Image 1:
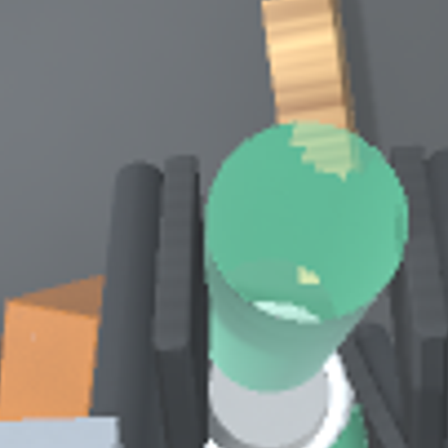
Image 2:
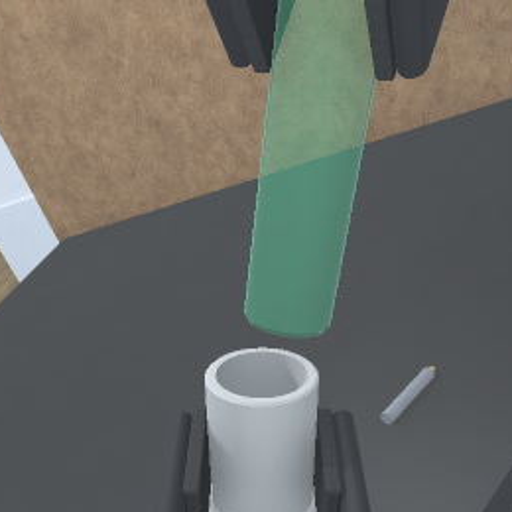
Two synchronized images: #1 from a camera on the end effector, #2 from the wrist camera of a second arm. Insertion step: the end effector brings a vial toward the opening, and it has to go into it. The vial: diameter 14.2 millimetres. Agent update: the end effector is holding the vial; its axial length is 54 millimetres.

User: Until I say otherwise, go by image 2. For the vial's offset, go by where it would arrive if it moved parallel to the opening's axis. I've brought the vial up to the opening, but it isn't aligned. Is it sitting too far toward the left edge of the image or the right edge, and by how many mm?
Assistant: The right edge, 4.0 mm
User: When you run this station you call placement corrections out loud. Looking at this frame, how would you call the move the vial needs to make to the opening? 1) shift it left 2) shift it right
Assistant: 1
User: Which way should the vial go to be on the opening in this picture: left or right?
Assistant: left
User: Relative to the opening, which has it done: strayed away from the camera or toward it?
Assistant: away
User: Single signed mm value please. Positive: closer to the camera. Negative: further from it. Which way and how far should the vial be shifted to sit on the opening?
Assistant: 6.3
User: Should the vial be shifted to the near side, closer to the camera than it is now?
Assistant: Yes
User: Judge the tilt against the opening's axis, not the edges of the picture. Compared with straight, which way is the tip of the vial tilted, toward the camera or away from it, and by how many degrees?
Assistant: Toward the camera, 5°
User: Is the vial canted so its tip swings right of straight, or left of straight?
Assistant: Left
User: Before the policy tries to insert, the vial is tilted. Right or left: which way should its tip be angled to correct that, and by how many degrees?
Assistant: Right, 7 degrees
